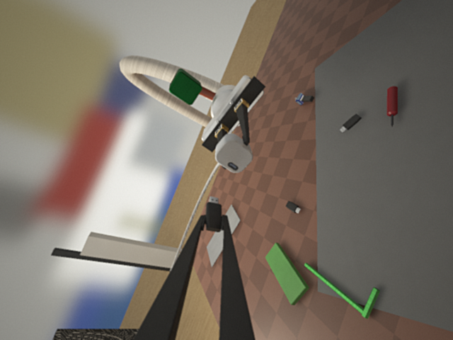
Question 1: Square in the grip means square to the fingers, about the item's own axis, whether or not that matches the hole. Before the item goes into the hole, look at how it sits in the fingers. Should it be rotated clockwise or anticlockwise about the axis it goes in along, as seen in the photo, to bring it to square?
It should be rotated anticlockwise.
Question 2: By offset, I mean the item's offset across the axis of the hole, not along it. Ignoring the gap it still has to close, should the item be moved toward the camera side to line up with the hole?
Yes
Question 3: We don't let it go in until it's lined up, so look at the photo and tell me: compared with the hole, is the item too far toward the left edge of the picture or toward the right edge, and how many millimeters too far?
Toward the left edge, 16.5 mm
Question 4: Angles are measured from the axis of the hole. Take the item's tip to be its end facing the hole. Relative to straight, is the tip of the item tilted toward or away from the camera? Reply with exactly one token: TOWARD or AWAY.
TOWARD
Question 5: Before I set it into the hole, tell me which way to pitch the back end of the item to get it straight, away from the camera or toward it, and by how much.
Toward the camera by 14°
